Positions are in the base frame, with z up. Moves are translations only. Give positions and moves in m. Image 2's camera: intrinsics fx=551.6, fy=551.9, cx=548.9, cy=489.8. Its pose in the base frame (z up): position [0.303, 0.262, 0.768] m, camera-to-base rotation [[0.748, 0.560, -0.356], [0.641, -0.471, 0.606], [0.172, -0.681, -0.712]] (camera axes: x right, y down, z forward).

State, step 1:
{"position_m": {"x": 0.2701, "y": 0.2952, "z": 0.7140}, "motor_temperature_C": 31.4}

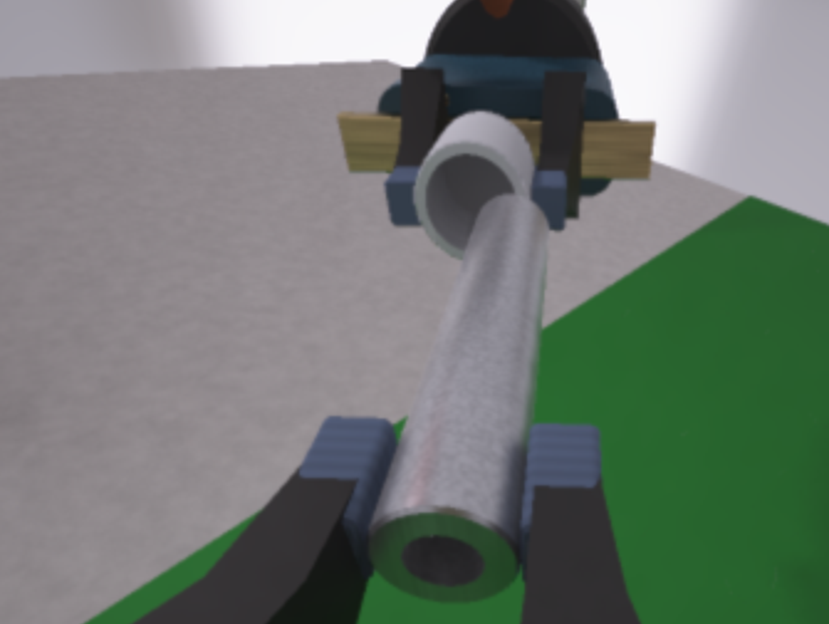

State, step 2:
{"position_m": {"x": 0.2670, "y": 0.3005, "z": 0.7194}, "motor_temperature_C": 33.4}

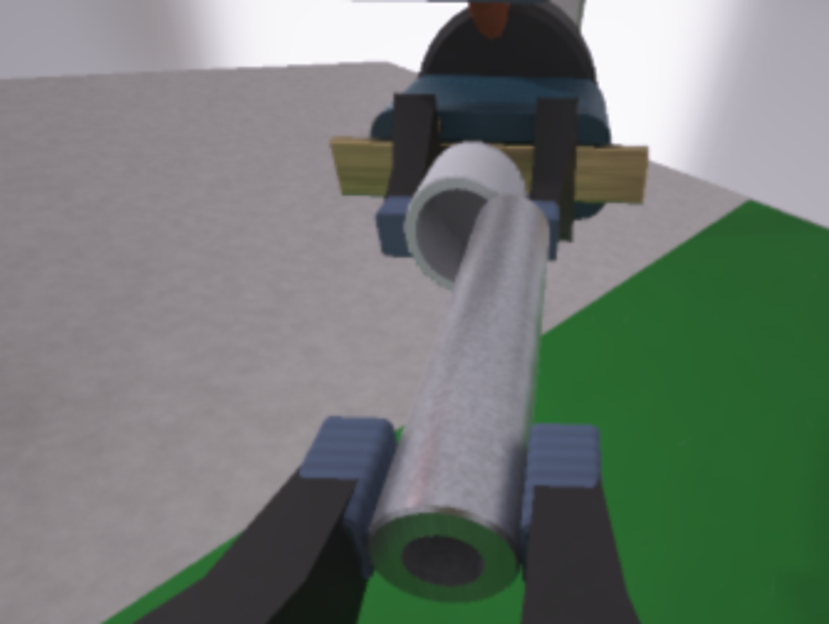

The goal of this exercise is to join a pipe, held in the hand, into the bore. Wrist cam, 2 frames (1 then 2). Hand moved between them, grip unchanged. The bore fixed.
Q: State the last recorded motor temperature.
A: 33.4 C

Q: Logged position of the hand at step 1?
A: {"x": 0.2701, "y": 0.2952, "z": 0.7140}

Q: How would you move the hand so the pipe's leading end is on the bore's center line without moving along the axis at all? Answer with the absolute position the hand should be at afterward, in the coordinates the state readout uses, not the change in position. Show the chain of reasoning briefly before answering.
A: Now at {"x": 0.2670, "y": 0.3005, "z": 0.7194}
Move by {"x": -0.0087, "y": -0.0070, "z": -0.0039}
x: 0.2670 - 0.0087 = 0.2583
y: 0.3005 - 0.0070 = 0.2935
z: 0.7194 - 0.0039 = 0.7155
Answer: {"x": 0.2583, "y": 0.2935, "z": 0.7155}
